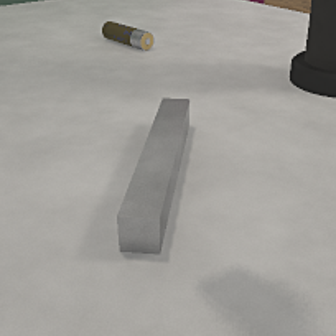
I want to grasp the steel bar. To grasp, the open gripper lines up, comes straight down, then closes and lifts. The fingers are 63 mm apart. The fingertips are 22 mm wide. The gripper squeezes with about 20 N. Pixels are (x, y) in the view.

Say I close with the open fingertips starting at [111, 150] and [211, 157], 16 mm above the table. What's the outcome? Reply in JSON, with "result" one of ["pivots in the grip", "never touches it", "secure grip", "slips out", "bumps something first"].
{"result": "secure grip"}
